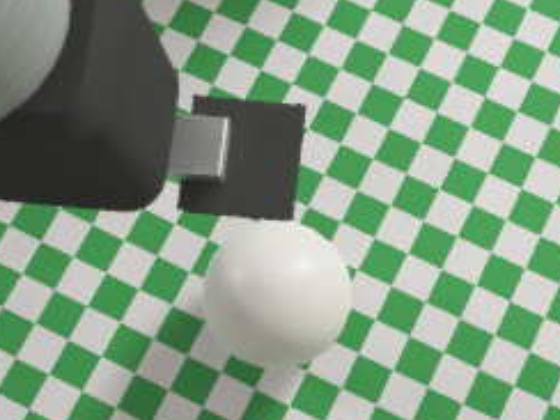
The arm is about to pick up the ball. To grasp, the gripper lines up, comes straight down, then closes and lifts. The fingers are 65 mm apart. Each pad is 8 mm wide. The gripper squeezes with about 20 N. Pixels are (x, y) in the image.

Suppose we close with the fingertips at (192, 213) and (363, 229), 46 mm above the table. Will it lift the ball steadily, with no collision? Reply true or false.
false
